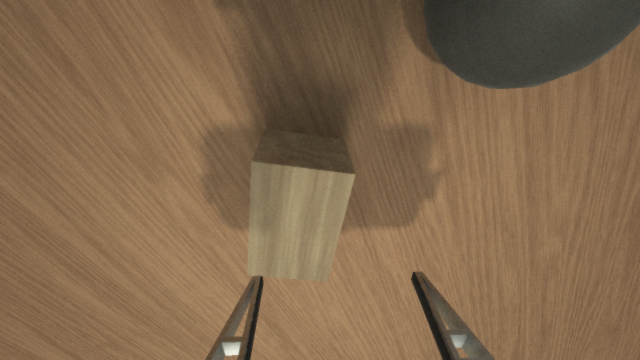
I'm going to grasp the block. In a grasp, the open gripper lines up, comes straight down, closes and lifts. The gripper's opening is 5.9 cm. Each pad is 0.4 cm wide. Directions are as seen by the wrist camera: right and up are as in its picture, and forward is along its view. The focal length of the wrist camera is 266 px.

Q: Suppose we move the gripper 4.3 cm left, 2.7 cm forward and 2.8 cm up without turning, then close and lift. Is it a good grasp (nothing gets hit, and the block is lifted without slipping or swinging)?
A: No.
